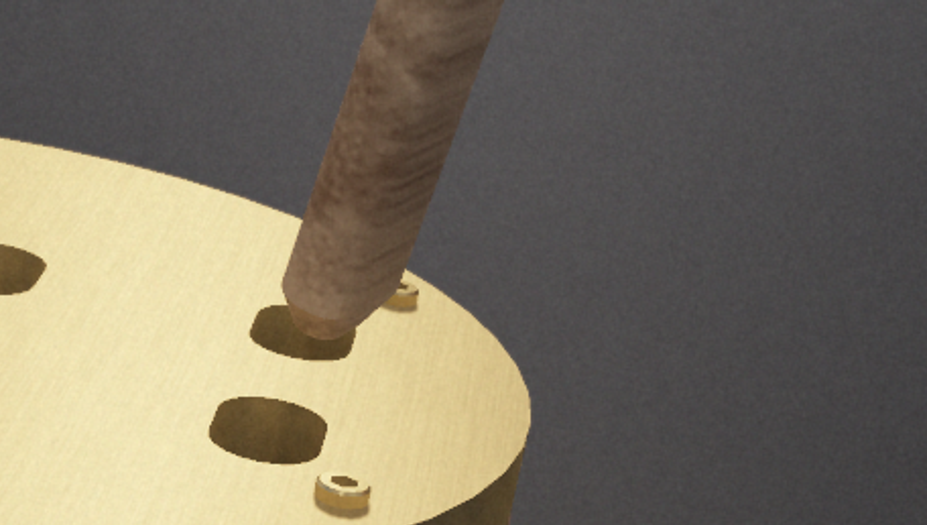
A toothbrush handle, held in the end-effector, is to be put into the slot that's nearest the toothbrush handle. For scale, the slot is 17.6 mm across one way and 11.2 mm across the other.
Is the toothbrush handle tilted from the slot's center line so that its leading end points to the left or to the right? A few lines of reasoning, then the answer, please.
Leading end at [328, 318]
30 mm back along its center line: [424, 47]
If it were straight, that would be at [385, 14]
The difference has a component of 43.1 px to the right
At about 11.0 px/mm, that's 43.1 / 11.0 = 3.9 mm
Its tail end leans asin(3.9 / 30) = 7° that way, so its leading end points to the left
Answer: left
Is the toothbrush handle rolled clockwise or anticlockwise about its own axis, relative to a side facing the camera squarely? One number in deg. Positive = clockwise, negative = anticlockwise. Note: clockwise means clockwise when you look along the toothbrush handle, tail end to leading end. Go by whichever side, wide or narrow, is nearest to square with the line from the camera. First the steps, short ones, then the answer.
Across its leading end, its midline runs from [308, 306] to [348, 331]
Square to the camera, that would run from [304, 310] to [352, 327]
So it's rolled about 24° clockwise
Answer: +24
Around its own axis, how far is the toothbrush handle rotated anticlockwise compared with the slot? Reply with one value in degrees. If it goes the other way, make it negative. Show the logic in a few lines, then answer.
Across its leading end, its midline runs from [308, 306] to [348, 331]
Matched to the slot, that would run from [304, 310] to [352, 327]
So it's rolled about 25° clockwise
Answer: -25
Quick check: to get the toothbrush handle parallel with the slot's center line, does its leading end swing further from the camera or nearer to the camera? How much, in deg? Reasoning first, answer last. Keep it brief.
If it were straight, the toothbrush handle would be seen about 71° from end-on
It's seen about 59° from end-on
Its tail end leans 71 - 59 = 12° nearer to the camera, so its leading end points further from the camera
Answer: nearer, 12°
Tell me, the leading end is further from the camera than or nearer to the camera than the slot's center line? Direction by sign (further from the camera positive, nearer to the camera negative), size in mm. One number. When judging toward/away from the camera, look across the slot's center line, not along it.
-1.7
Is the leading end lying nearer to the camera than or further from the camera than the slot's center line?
nearer
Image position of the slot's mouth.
[268, 429]
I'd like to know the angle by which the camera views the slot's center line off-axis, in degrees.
69°
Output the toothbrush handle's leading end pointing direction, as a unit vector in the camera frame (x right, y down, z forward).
[-0.30, 0.78, 0.55]
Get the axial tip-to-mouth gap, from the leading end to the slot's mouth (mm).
13.0 mm
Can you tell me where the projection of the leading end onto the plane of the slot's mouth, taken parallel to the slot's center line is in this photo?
[305, 442]
